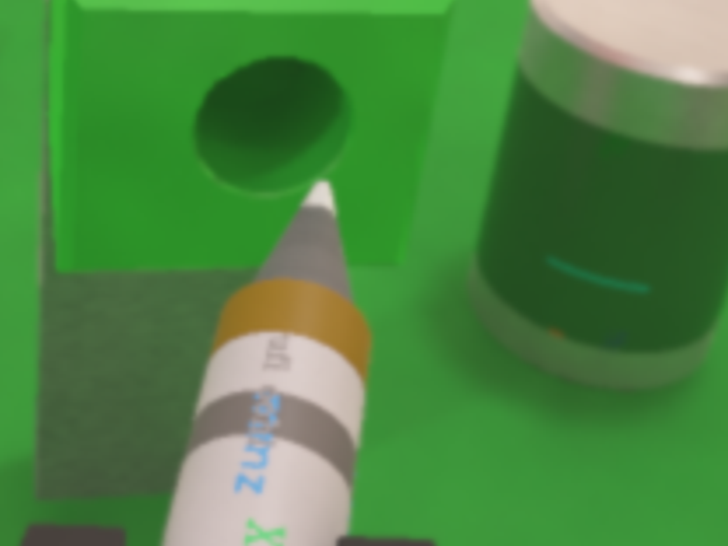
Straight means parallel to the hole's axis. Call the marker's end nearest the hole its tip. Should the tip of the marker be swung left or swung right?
It should be swung left.
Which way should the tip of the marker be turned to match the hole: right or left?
Left
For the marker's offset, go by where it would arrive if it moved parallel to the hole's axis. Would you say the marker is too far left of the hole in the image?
No
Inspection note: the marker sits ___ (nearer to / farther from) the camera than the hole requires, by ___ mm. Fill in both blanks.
Farther from, 4.0 mm
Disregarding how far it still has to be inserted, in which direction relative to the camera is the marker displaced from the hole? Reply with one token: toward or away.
away
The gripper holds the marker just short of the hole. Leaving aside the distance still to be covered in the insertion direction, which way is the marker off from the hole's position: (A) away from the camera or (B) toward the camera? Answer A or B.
A
